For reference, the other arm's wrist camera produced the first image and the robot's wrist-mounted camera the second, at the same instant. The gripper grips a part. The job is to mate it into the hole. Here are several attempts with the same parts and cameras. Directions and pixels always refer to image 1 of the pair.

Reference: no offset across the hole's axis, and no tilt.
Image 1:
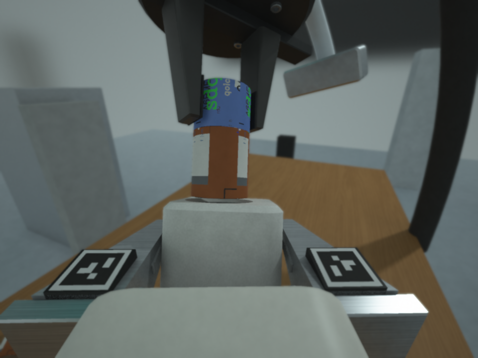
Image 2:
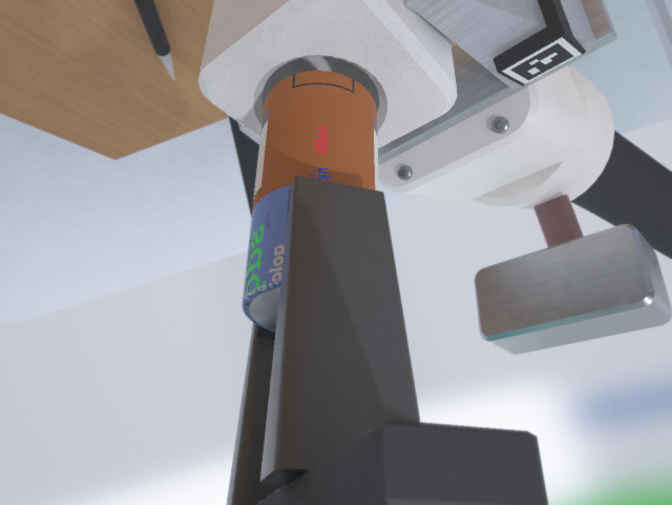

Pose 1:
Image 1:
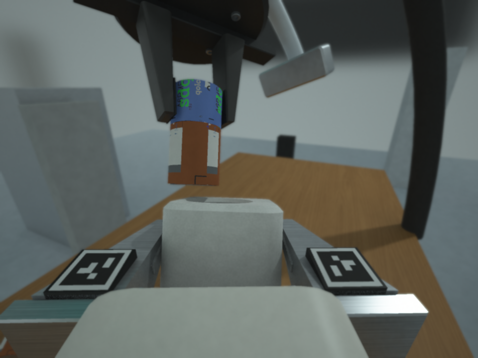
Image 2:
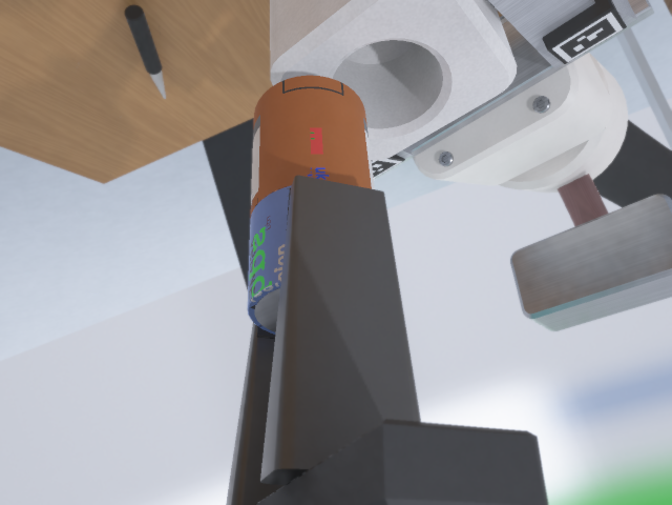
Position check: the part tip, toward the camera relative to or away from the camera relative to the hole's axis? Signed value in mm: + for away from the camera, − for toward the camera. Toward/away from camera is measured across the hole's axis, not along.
14.1
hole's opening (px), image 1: (219, 200)
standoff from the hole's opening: 6.5 mm

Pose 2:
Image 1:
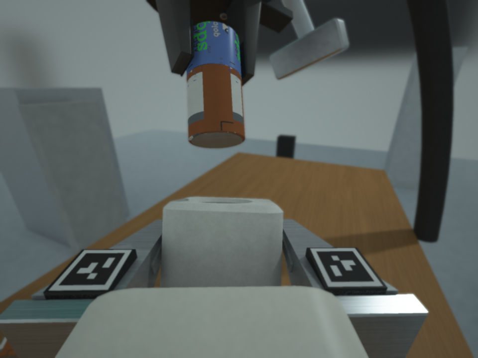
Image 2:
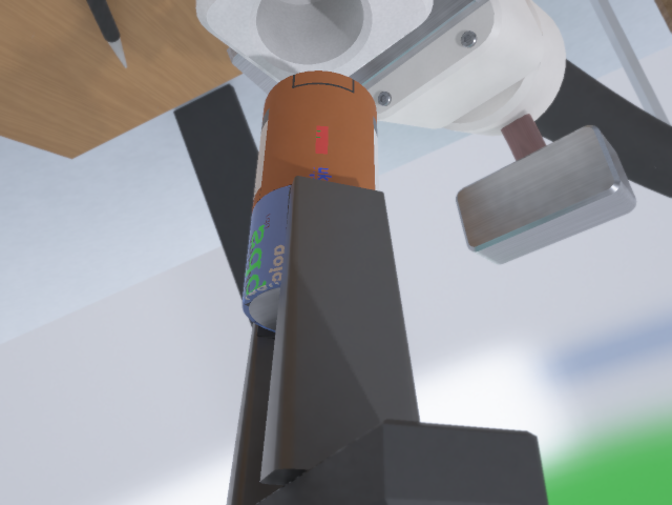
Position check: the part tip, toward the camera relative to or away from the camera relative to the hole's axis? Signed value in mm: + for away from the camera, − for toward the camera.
-0.8
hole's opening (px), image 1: (219, 200)
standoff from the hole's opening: 27.2 mm

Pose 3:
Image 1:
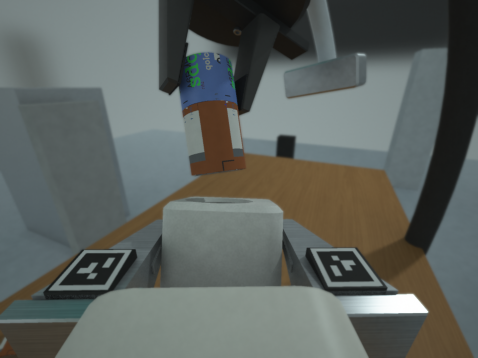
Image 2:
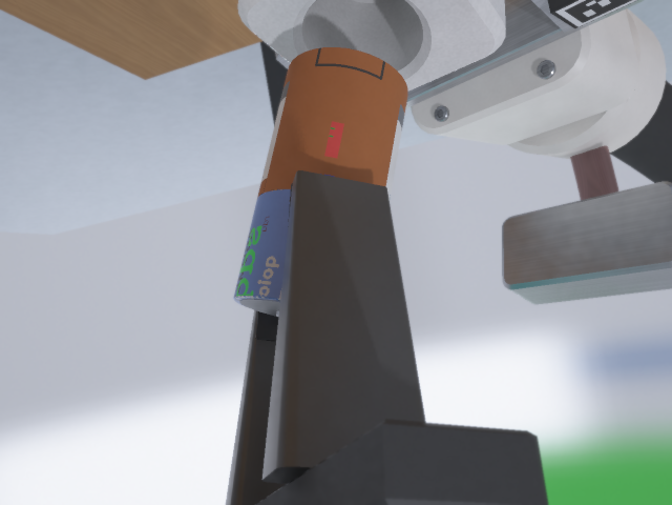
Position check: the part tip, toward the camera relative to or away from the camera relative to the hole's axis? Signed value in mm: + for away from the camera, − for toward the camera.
2.3
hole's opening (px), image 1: (219, 200)
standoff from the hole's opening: 12.9 mm
